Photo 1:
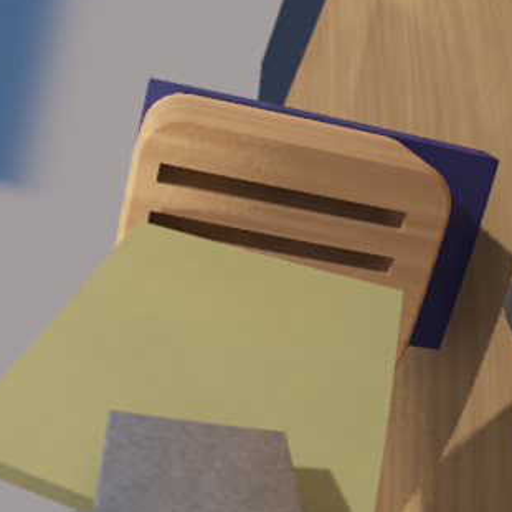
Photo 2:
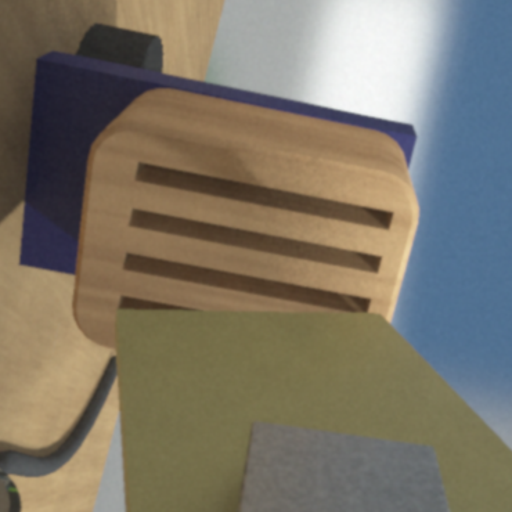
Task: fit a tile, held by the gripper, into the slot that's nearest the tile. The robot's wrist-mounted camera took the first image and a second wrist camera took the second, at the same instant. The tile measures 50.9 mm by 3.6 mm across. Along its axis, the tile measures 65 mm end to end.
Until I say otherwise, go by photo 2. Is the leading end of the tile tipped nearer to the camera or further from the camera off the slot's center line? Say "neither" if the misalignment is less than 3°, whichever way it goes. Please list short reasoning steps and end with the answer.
Leading end at (254, 320)
30 mm back along its center line: (295, 396)
If it were straight, that would be at (234, 426)
The difference has a component of 32.5 px nearer to the camera
At about 5.54 px/mm, that's 32.5 / 5.54 = 5.9 mm
Its tail end leans asin(5.9 / 30) = 11° that way, so its leading end points further from the camera
So: further
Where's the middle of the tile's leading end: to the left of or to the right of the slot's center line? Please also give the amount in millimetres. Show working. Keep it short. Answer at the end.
Leading end at (254, 320), slot at (247, 284)
Gap along the axis ≈ 12.5 mm
Pushed straight in, it lands at (260, 287)
Its miss has a component of 13.4 px to the right
Scale that way ≈ 4.87 px/mm
Offset = 13.4 / 4.87 = 2.8 mm
So: right, 2.8 mm
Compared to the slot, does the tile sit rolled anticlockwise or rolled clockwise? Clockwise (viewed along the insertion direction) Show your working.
Across its leading end, its midline runs from (115, 318) to (378, 321)
Matched to the slot, that would run from (116, 312) to (377, 326)
So it's rolled about 3° anticlockwise
So: anticlockwise
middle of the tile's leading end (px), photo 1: (266, 264)
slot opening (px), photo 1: (273, 244)
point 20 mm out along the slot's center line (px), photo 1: (286, 282)
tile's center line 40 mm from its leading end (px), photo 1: (205, 395)
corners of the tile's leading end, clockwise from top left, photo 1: (139, 220), (403, 290), (397, 306), (137, 236)
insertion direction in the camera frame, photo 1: [0.00, -0.21, 0.98]
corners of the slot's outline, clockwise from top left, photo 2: (124, 252), (371, 298), (367, 315), (122, 269)
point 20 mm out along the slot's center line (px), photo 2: (235, 338)
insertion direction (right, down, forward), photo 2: [0.00, -0.32, 0.95]
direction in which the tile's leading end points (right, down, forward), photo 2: [-0.30, -0.17, 0.94]
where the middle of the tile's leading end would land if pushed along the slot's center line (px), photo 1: (260, 241)
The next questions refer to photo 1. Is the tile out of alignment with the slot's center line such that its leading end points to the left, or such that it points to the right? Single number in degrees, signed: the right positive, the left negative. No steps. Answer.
19
